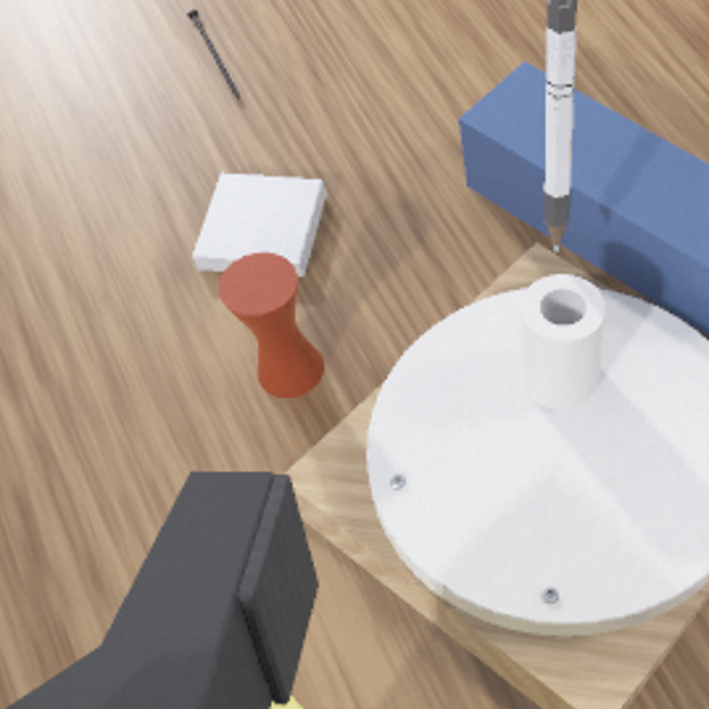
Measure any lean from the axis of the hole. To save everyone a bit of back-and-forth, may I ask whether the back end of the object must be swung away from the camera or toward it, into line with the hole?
Toward
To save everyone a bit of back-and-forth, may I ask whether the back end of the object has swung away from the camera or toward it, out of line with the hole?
Away
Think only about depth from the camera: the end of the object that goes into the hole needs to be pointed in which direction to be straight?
Away from the camera
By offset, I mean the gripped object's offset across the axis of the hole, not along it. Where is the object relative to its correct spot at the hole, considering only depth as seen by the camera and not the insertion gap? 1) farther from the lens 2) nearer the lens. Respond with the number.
1
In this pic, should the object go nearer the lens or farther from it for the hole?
Nearer
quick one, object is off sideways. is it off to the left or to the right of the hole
to the left
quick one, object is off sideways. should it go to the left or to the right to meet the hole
to the right
